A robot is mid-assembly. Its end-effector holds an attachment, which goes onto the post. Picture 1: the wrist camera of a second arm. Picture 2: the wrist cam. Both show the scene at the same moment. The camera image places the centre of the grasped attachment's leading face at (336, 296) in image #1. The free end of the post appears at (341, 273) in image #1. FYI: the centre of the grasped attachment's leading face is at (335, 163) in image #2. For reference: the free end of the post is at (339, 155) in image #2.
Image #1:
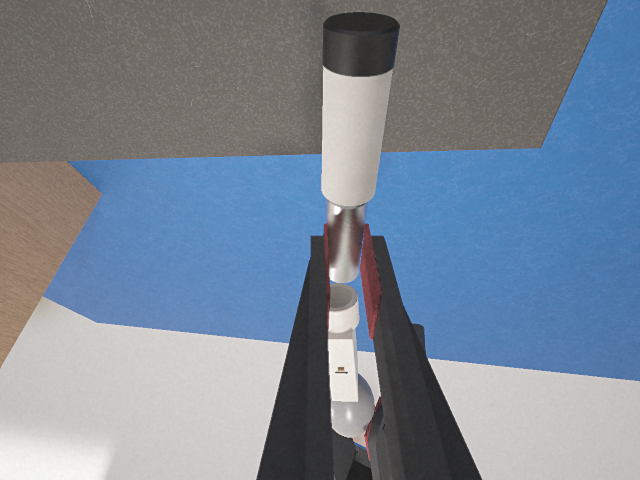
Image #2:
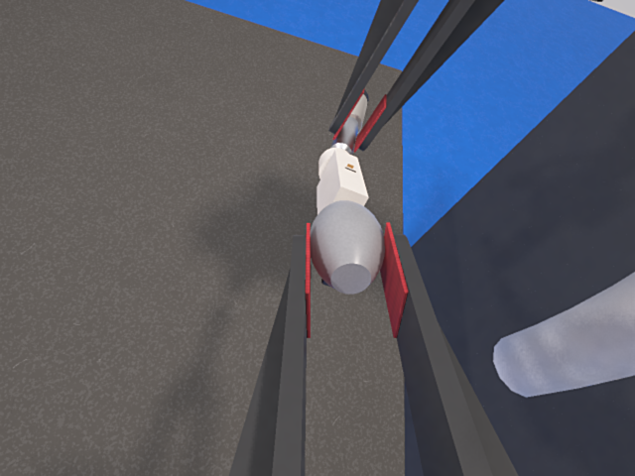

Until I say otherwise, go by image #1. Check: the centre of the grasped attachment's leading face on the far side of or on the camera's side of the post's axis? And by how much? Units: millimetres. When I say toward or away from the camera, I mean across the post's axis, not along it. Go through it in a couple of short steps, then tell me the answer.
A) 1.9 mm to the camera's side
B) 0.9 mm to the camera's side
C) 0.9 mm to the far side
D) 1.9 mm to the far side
Image #1: leading end at (336, 296), post at (341, 273)
Image #2: leading end at (335, 163), post at (339, 155)
Let g be the gap along the axis, d the offset away from image #1's camera, and s the offset to the right in image #1
s ≈ -1.4 mm
In image #1 it looks 9.6 mm out along the axis: 0.64 g - 0.77 d - 0.01 s = 9.6
In image #2 it looks 4.6 mm out along the axis: 0.5 g + 0.86 d + 0.13 s = 4.6
Solving: g = 12.7 mm, d = -1.9 mm
Answer: A

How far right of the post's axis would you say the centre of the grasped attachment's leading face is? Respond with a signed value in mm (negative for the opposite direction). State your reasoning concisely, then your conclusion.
Leading end at (336, 296), post at (341, 273)
Gap along the axis ≈ 12.9 mm
Pushed straight on, it lands at (337, 276)
Its miss has a component of 3.7 px left
Scale that way ≈ 2.62 px/mm
Offset = 3.7 / 2.62 = 1.4 mm
Answer: -1.4

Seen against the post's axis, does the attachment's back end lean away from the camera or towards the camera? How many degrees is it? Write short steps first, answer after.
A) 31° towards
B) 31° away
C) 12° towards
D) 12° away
Leading end at (336, 296)
50 mm back along its center line: (345, 375)
If it were straight, that would be at (332, 355)
The difference has a component of 19.7 px towards the camera
At about 1.95 px/mm, that's 19.7 / 1.95 = 10.1 mm
Its back end leans asin(10.1 / 50) = 12° that way, so its leading end points away from the camera
Answer: C
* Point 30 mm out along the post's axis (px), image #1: (338, 316)
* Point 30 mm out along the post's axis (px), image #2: (330, 185)
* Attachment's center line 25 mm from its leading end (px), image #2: (338, 184)
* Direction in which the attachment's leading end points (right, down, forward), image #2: [0.01, -0.55, 0.84]
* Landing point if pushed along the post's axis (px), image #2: (339, 151)

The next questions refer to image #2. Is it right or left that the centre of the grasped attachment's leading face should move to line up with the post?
Right

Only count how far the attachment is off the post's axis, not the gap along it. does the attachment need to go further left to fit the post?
no
